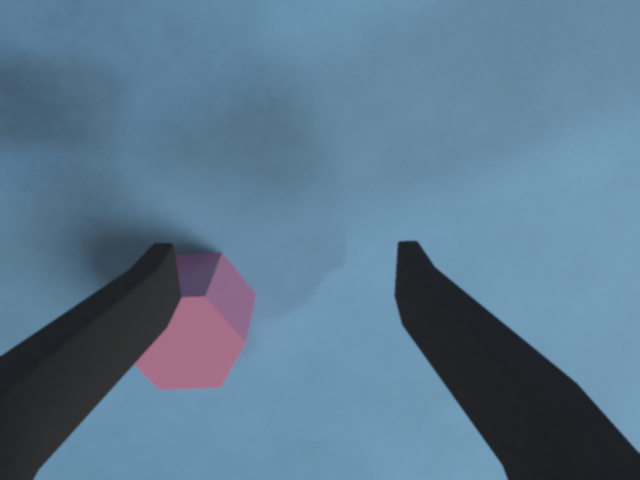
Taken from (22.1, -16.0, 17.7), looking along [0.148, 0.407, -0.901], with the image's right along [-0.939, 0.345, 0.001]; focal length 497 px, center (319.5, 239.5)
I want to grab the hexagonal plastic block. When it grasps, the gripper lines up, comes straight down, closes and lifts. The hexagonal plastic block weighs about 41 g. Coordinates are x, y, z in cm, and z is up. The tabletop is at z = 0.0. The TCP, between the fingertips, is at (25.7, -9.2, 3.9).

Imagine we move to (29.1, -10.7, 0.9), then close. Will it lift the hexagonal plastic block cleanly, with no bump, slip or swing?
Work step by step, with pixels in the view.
Open fingertips: (97, 226) and (285, 224)
Their height above the table: 0.9 cm
Way in: clear.
Between the pads: nothing. They close 0.6 cm to the side of it.
Answer: No
